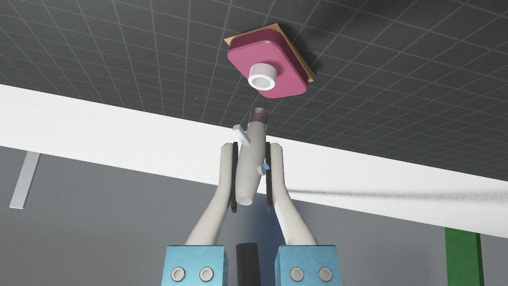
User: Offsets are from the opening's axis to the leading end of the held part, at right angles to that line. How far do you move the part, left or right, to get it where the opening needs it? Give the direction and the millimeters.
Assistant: 1.6 mm left
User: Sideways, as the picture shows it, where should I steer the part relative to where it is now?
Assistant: Further left
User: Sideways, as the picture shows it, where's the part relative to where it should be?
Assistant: Too far right
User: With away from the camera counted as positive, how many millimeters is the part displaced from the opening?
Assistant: -2.2 mm
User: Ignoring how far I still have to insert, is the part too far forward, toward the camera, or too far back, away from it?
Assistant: It's too far forward.
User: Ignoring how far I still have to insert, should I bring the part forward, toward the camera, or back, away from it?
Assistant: I should bring it back.
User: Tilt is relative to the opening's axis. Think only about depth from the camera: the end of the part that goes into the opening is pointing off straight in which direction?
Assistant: Away from the camera
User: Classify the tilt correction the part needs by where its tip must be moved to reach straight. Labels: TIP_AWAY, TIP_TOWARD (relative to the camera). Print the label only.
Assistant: TIP_TOWARD
